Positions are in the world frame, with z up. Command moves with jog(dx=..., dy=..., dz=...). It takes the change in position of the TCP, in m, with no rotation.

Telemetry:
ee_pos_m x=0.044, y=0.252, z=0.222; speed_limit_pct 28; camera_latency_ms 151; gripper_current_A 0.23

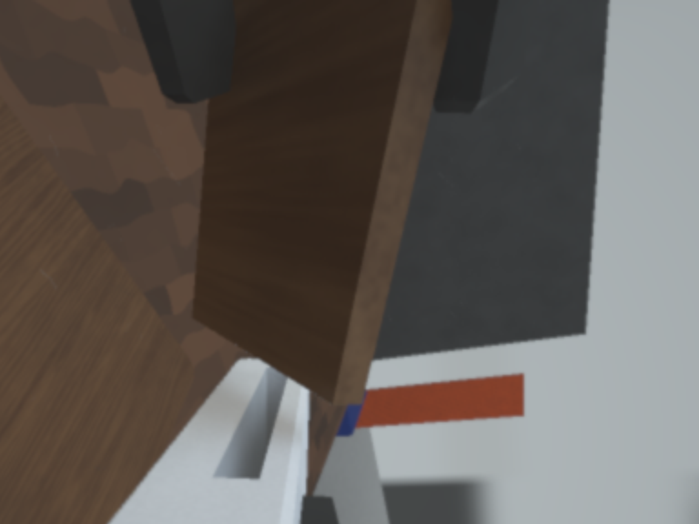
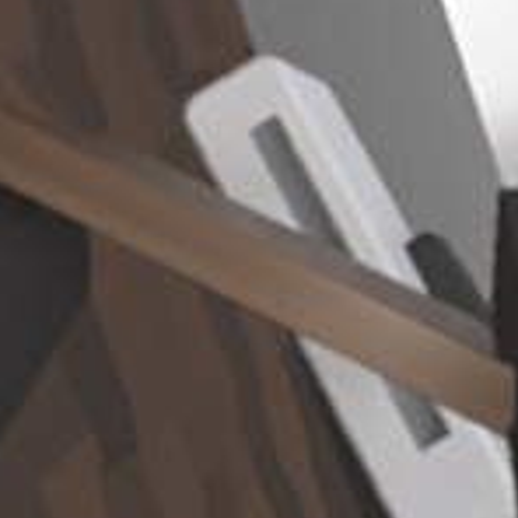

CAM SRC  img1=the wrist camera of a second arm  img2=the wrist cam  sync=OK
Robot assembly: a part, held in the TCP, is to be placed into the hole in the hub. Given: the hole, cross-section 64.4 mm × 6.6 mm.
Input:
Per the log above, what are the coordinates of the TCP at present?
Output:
x=0.044, y=0.252, z=0.222
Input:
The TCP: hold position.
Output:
jog(dx=0.000, dy=0.000, dz=0.000)
